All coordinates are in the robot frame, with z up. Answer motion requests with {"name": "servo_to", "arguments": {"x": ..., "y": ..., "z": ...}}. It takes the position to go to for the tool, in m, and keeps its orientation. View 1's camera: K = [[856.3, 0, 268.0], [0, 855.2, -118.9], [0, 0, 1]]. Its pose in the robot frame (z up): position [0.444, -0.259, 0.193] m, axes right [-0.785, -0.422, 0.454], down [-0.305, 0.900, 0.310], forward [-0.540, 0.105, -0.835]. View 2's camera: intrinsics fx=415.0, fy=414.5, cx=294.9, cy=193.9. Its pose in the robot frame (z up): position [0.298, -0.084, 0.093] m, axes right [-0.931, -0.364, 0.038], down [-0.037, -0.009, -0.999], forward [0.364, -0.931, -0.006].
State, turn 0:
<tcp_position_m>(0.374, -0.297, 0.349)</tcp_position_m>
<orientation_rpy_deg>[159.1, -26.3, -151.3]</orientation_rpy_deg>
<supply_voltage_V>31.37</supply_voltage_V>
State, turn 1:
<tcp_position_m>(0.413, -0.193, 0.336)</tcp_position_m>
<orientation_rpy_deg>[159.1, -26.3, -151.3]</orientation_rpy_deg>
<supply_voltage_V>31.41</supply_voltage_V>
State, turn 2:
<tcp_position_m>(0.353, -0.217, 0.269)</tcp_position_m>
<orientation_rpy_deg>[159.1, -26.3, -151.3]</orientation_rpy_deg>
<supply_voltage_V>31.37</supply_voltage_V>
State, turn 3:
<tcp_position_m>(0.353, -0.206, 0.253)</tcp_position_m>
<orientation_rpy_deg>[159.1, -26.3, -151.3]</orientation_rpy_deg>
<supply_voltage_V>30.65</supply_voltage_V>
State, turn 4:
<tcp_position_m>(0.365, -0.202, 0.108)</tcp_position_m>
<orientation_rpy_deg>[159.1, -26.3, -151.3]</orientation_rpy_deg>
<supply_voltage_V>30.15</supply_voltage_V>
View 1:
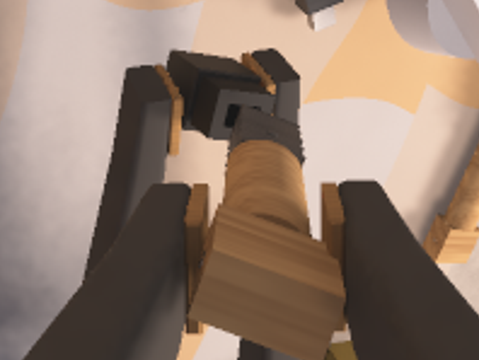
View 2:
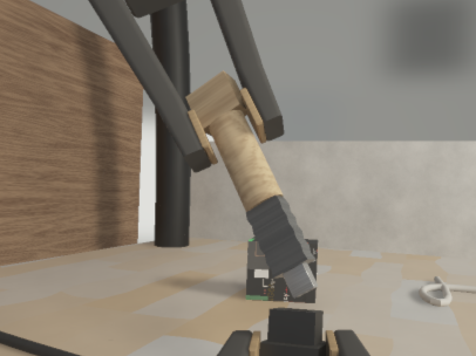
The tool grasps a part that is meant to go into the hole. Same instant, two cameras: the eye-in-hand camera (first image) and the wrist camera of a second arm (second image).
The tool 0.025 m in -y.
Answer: {"name": "servo_to", "arguments": {"x": 0.365, "y": -0.227, "z": 0.108}}

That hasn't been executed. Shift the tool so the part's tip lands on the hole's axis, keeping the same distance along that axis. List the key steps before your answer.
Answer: Now at (0.365, -0.202, 0.108)
Move by (0.002, 0.001, 0.000)
x: 0.365 + 0.002 = 0.367
y: -0.202 + 0.001 = -0.201
z: 0.108 + 0.000 = 0.108
=> {"name": "servo_to", "arguments": {"x": 0.367, "y": -0.201, "z": 0.108}}

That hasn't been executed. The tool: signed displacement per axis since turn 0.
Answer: (-0.009, 0.095, -0.241)
